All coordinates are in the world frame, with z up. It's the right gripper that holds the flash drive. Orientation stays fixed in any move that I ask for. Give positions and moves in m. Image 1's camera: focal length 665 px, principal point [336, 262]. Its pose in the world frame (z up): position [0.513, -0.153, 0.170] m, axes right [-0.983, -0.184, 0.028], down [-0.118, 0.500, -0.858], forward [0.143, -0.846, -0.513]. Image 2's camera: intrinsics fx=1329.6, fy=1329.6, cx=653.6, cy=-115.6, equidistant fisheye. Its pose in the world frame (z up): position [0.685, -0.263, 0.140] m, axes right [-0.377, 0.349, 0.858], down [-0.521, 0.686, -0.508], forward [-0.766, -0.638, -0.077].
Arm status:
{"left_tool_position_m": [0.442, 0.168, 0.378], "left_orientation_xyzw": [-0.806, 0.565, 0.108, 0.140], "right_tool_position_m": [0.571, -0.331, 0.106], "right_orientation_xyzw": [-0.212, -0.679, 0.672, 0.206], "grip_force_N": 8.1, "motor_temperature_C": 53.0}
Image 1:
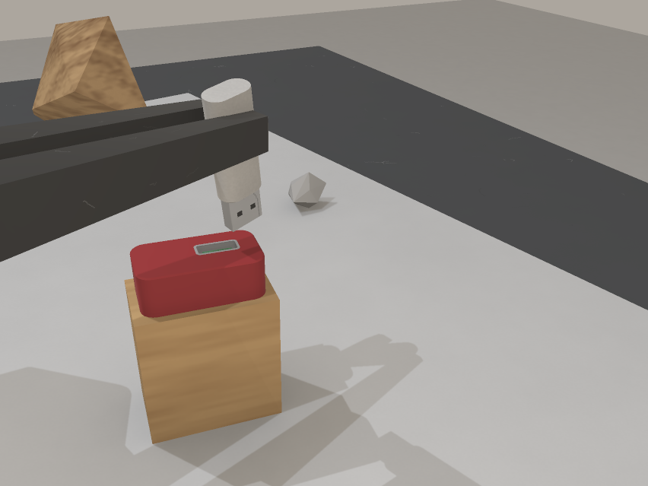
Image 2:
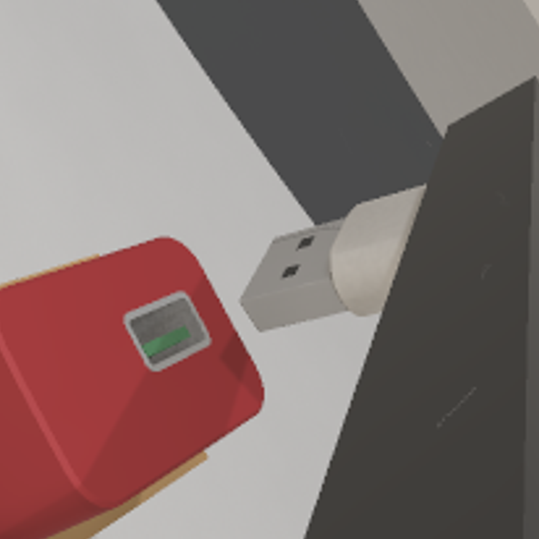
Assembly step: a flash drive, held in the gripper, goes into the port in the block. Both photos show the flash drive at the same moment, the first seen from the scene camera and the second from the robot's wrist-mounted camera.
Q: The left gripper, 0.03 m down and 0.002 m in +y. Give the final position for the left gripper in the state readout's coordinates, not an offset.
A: [0.442, 0.170, 0.348]

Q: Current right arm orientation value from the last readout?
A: [-0.212, -0.679, 0.672, 0.206]
